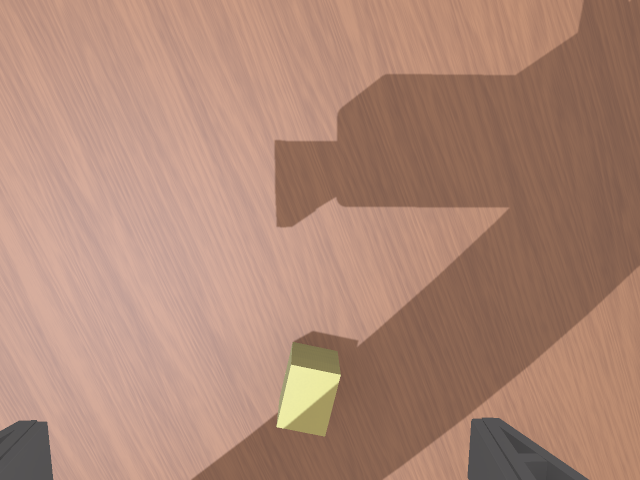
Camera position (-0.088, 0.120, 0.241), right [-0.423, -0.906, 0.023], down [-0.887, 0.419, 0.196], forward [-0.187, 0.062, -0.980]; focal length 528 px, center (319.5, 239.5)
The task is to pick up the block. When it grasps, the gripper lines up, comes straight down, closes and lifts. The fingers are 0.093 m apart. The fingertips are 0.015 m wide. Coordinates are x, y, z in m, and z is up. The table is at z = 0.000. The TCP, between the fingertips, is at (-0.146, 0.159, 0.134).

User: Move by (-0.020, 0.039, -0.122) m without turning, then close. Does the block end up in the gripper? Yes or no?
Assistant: No

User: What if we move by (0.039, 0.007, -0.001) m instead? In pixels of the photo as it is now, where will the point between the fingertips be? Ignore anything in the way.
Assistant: (150, 312)

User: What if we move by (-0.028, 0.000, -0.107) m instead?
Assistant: (311, 356)
